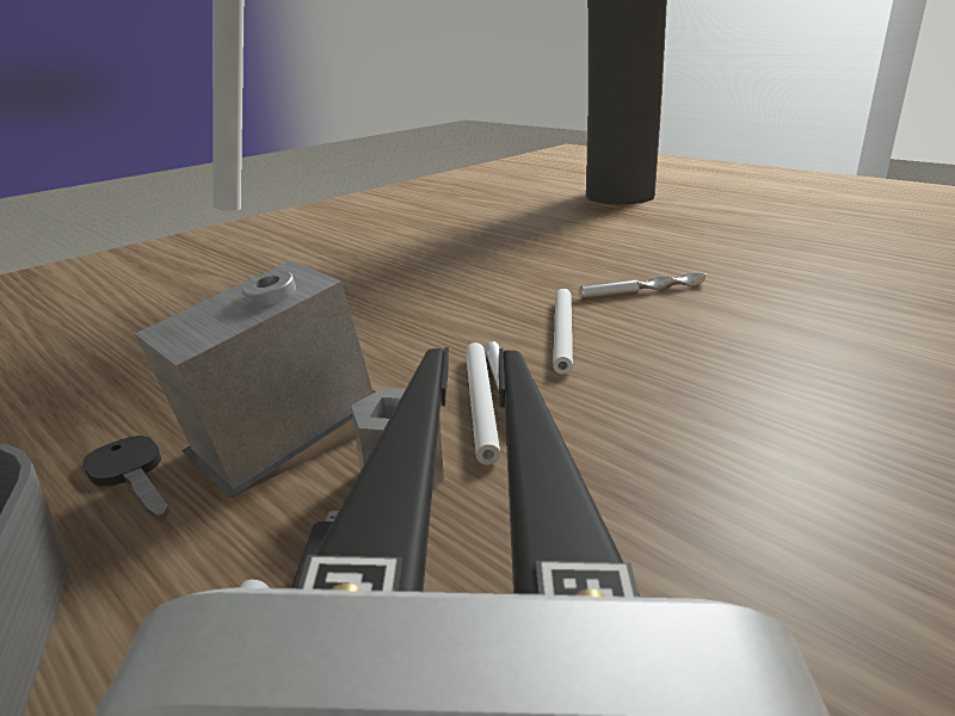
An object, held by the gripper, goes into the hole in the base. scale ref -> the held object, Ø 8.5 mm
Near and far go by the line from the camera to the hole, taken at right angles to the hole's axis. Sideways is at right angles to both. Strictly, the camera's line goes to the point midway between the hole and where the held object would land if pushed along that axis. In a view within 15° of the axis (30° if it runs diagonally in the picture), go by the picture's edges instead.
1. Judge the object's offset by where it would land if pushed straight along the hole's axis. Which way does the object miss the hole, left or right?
left
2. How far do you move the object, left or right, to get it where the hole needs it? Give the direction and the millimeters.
4 mm right
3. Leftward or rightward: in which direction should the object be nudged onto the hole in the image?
Rightward
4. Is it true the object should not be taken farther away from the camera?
Yes
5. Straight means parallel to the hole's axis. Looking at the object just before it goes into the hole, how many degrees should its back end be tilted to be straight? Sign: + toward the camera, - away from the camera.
+2°
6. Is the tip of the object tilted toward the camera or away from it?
toward
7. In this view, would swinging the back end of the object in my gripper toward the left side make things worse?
No
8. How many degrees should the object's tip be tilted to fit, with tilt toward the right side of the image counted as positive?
20°
